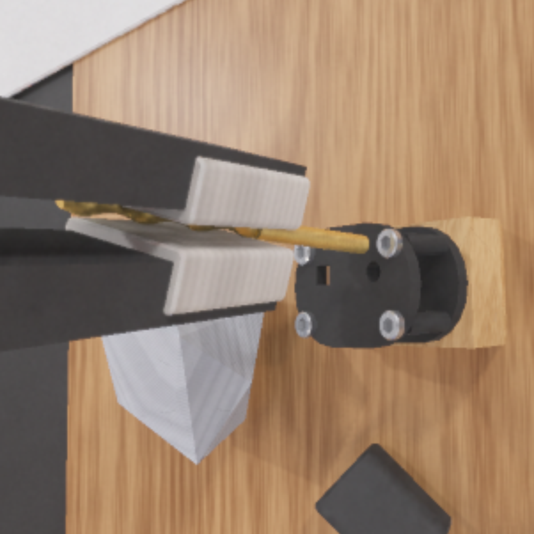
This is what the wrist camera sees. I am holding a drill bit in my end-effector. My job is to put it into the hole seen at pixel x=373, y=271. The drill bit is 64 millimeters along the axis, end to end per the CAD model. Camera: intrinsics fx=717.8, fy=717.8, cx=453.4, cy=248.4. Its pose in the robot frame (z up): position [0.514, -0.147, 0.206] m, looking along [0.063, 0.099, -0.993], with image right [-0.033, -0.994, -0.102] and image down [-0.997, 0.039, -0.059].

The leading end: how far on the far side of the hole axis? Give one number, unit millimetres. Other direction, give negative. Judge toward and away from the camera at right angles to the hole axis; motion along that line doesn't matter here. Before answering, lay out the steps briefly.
Leading end at (364,245), hole at (373,271)
Gap along the axis ≈ 5.6 mm
Pushed straight in, it lands at (382,245)
Its miss has a component of 9.2 px nearer to the camera
Scale that way ≈ 2.96 px/mm
Offset = 9.2 / 2.96 = 3.1 mm
Final answer: -3.1
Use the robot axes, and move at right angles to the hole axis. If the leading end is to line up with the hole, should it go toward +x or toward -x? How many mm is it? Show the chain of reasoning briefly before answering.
Move toward the bottom of the picture ≈ 6.0 mm, along [-1.00, 0.06, -0.04]
Move further from the camera ≈ 3.1 mm, along [0.07, 0.81, -0.58]
x: 6.0 × -1.0 + 3.1 × 0.07 = -5.8 mm
Final answer: -x, 5.8 mm
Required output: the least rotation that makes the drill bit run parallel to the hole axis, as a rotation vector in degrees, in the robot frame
[-3, -4, 3]
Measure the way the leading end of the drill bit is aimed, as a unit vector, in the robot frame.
[-0.08, -0.55, -0.83]
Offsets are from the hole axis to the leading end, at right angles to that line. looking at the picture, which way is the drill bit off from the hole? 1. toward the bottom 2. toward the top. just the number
2
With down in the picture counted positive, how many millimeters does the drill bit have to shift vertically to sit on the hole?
6.0 mm
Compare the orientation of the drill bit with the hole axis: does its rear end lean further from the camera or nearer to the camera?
nearer
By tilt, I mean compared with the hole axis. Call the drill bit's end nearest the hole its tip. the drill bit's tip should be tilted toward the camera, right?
yes
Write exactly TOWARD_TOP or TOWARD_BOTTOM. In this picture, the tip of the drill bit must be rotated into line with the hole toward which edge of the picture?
TOWARD_TOP
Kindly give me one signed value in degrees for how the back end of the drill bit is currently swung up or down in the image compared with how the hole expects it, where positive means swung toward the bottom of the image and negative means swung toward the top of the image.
-5°
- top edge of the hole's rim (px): (373,261)
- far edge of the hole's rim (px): (366,271)
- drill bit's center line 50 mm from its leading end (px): (147,213)
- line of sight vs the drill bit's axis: 47°
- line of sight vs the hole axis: 48°
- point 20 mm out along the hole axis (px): (301,271)
